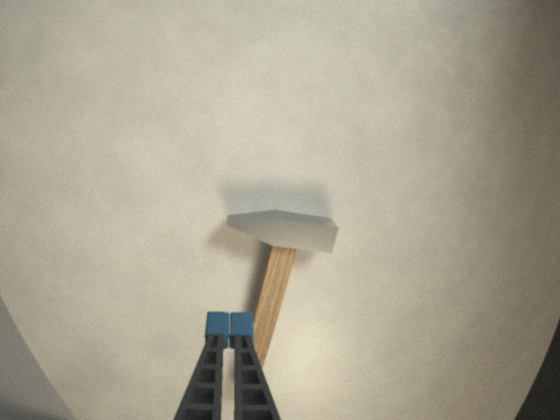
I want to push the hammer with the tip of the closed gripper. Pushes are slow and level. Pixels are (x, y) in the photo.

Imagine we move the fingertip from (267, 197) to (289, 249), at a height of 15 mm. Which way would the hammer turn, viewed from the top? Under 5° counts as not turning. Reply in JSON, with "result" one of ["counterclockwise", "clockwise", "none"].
{"result": "none"}
